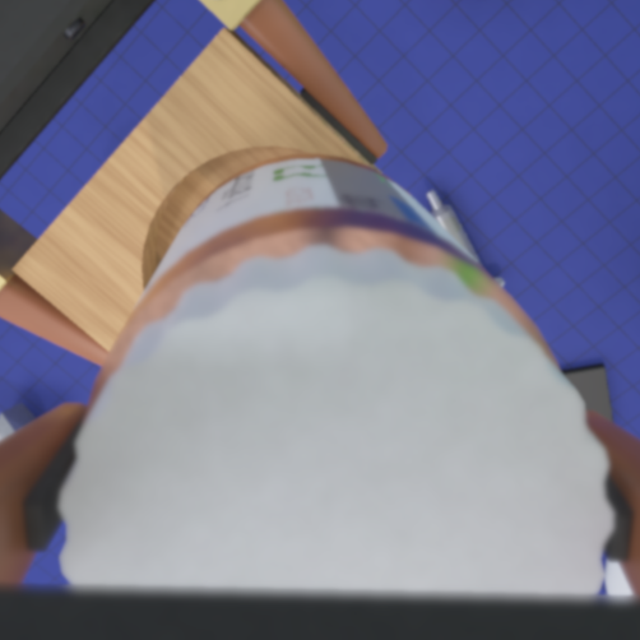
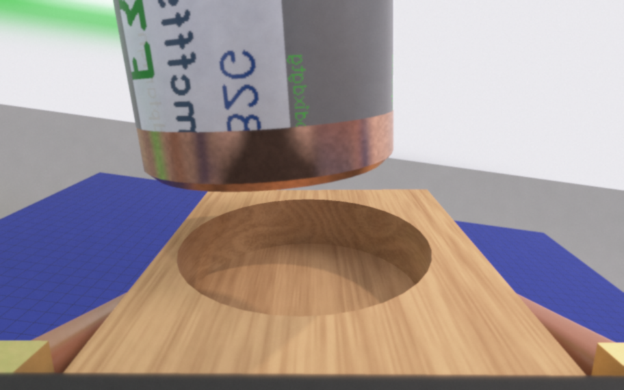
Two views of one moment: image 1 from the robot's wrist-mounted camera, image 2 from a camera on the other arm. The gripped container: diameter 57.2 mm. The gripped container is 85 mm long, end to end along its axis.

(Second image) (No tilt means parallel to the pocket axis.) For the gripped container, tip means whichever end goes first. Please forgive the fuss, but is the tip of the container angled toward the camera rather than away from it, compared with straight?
Yes

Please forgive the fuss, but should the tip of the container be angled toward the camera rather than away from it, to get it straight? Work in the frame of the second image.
No

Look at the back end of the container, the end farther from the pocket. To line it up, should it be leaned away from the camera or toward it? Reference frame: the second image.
Toward it

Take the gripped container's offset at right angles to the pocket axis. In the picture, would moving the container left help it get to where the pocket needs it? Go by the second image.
No

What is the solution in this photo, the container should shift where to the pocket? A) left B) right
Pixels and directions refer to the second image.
B

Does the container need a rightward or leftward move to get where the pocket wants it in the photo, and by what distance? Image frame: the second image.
Rightward, 7.3 mm

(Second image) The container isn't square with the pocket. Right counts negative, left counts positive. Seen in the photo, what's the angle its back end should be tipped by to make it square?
-3°

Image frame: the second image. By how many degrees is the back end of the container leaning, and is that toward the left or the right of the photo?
3°, toward the left.

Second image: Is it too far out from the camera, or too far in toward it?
Too far out from the camera, 5.8 mm.
